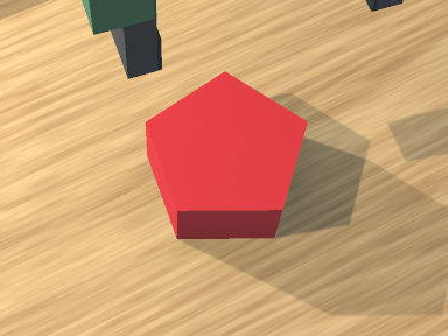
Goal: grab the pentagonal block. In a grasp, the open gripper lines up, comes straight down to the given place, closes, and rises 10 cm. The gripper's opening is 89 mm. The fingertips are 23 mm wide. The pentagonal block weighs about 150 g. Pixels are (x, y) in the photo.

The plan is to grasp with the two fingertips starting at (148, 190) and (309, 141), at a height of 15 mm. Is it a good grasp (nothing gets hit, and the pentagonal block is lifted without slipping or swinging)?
Yes.
